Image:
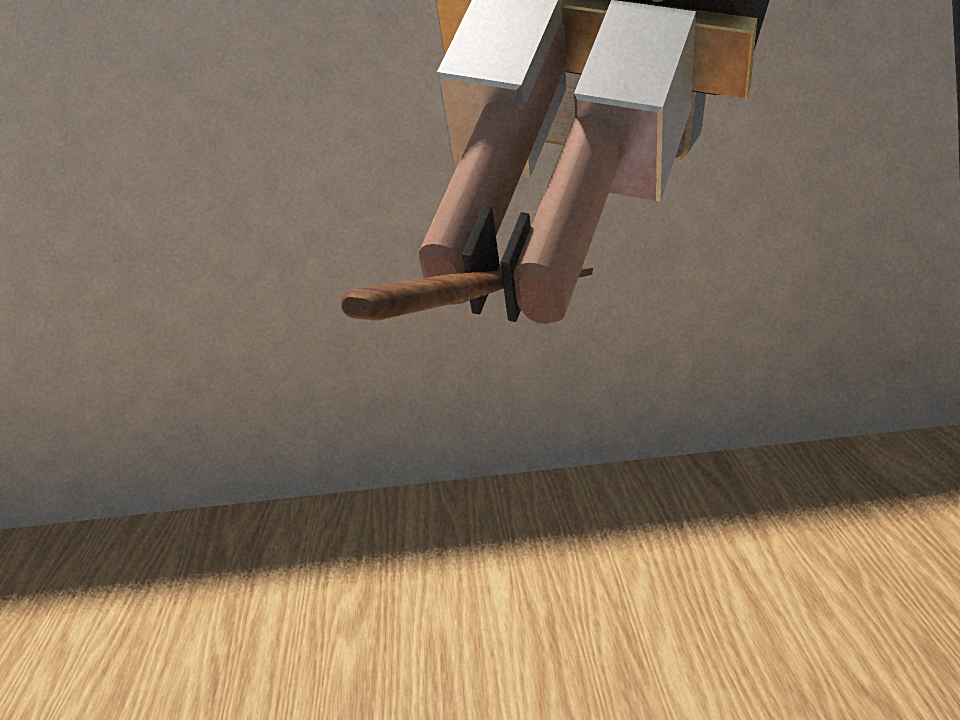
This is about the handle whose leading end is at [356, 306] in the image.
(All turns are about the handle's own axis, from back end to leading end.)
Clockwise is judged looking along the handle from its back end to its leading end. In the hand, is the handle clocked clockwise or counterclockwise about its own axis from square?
clockwise

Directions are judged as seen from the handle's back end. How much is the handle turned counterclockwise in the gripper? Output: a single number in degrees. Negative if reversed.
-5

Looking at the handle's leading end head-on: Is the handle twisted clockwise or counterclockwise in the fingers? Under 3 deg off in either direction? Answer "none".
counterclockwise
